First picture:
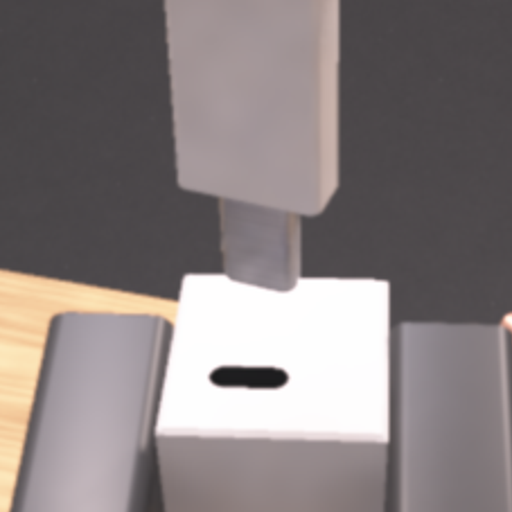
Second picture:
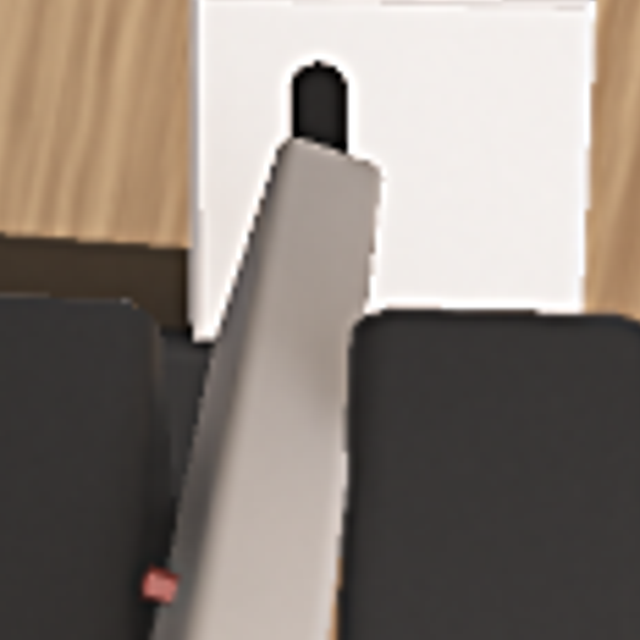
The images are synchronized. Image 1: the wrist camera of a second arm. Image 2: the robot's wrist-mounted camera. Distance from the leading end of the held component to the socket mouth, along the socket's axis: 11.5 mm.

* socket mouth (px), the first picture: [249, 377]
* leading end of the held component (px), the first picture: [261, 280]
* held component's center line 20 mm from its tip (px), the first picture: [254, 69]
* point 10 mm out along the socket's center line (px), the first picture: [245, 292]
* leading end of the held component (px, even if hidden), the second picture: [306, 208]
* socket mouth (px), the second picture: [318, 128]
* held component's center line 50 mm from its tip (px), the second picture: [248, 555]
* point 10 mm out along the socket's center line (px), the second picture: [310, 174]
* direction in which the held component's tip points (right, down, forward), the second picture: [-0.02, -0.39, 0.92]
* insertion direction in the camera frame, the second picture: [-0.02, -0.39, 0.92]
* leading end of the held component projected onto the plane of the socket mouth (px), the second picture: [315, 154]
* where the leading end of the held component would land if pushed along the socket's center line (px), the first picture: [264, 378]
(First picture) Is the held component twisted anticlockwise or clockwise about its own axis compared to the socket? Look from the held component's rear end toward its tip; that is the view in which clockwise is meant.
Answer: clockwise
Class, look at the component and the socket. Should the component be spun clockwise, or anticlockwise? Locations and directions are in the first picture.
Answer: anticlockwise
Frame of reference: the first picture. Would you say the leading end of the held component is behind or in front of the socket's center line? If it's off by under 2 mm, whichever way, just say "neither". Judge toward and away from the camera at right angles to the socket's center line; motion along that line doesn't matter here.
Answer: neither
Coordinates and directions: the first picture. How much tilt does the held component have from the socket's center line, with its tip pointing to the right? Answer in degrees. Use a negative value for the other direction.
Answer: 0
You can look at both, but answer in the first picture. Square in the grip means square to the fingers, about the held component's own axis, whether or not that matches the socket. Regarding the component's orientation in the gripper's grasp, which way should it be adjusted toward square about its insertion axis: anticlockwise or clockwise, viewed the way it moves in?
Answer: Anticlockwise
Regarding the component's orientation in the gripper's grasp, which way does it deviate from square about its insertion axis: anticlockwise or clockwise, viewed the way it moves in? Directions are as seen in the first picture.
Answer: Clockwise
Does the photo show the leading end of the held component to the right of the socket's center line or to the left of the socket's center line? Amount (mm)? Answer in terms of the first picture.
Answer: right, 1.5 mm
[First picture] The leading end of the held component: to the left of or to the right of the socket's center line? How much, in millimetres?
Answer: right, 1.5 mm
